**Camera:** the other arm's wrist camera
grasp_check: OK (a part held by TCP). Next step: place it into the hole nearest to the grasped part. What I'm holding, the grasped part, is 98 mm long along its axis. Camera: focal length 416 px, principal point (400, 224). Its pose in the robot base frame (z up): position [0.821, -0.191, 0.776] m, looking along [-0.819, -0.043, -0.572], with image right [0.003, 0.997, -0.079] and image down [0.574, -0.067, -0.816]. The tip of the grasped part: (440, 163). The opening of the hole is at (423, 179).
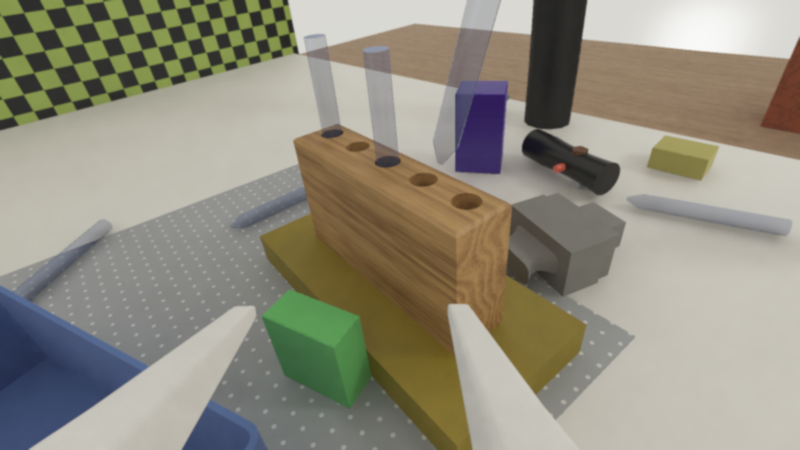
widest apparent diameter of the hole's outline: 29 px
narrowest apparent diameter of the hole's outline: 14 px
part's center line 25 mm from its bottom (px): (454, 111)
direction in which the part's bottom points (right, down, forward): [-0.16, 0.74, 0.65]
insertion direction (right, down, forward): [0.08, 0.82, 0.57]
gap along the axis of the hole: 8 mm
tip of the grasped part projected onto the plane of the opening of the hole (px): (440, 178)

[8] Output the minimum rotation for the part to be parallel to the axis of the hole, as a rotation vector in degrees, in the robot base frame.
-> [14, -6, 0]

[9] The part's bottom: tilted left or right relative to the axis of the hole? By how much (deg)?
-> left, 14°

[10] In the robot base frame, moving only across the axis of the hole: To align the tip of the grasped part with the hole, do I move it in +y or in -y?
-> -y

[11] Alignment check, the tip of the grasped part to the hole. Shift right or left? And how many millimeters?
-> left, 8 mm

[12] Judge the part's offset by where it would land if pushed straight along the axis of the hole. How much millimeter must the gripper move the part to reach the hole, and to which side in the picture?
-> 8 mm to the left

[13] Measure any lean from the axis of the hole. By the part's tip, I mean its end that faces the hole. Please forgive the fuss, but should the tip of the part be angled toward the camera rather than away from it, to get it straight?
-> Yes

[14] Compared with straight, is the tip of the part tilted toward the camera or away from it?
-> The tip is tilted 5° away from the camera.

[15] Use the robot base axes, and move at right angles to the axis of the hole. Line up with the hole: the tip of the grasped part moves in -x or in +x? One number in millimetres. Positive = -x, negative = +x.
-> 0
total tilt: 15°
